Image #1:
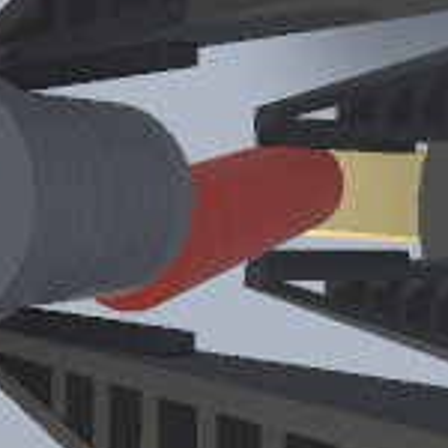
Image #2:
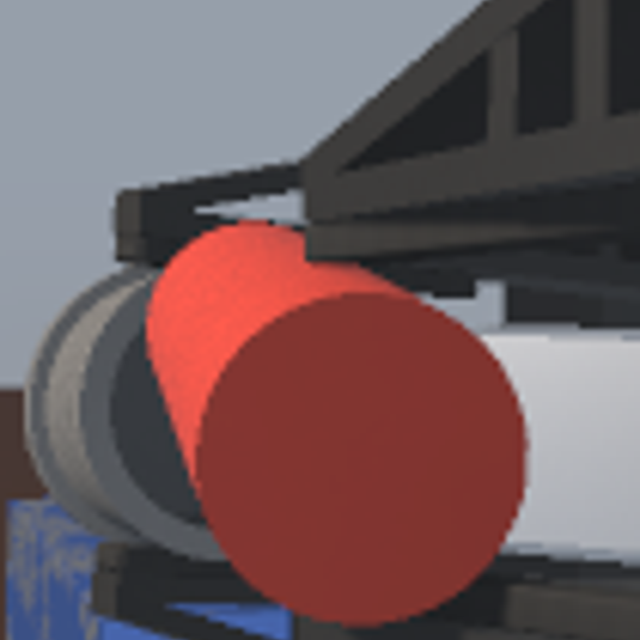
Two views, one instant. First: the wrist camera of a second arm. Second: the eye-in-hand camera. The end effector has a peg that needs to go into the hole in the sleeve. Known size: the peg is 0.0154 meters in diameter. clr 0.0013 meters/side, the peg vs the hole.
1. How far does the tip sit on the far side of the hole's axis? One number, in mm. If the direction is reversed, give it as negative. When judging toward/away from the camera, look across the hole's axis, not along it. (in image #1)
-0.4

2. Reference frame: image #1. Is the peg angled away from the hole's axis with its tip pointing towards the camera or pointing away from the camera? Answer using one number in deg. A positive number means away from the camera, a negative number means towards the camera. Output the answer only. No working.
-5

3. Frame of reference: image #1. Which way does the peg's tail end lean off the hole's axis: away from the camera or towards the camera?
Away

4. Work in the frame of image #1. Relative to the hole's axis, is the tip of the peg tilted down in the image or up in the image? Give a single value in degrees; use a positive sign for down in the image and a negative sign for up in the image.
7

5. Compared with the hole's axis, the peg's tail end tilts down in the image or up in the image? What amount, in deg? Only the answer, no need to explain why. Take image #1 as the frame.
Up, 7°

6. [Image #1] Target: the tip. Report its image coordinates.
x=124, y=248

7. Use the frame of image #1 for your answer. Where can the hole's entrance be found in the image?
x=104, y=199

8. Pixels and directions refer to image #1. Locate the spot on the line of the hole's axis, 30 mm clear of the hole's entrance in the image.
x=215, y=199

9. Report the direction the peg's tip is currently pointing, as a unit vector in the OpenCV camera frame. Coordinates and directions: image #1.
[-0.56, 0.15, -0.82]

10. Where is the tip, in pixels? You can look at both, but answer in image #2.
x=253, y=329

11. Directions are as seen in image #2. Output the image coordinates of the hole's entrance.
x=231, y=409

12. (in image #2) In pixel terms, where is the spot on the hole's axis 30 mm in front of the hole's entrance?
x=306, y=410

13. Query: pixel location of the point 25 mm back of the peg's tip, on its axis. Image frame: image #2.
x=282, y=364

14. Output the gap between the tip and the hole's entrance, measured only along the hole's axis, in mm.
3.8 mm

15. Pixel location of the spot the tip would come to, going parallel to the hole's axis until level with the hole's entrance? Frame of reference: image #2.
x=244, y=331

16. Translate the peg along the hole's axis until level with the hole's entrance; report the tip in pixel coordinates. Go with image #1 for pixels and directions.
x=108, y=249
